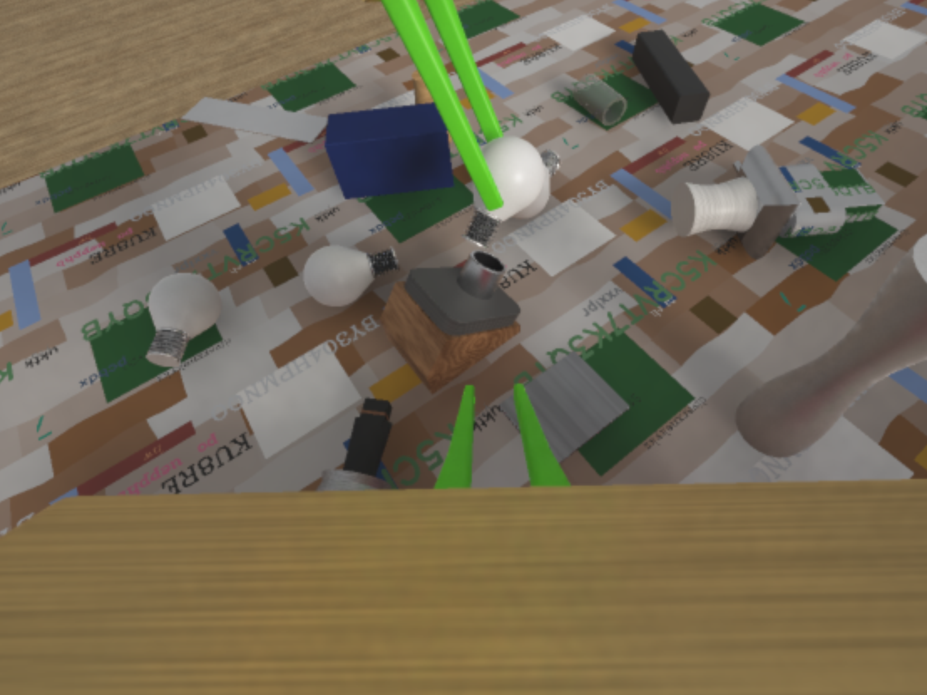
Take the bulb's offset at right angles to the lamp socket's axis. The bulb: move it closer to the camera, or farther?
Farther

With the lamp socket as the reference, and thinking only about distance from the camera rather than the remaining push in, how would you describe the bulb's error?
Closer to the camera than the target

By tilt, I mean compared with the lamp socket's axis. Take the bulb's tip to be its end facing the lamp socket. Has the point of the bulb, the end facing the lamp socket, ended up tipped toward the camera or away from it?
Toward the camera

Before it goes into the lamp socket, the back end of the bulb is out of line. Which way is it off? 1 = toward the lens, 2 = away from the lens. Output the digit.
2

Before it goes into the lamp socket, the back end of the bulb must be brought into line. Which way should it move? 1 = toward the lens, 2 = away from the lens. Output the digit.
1

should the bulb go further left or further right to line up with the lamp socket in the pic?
further right

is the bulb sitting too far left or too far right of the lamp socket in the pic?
too far left
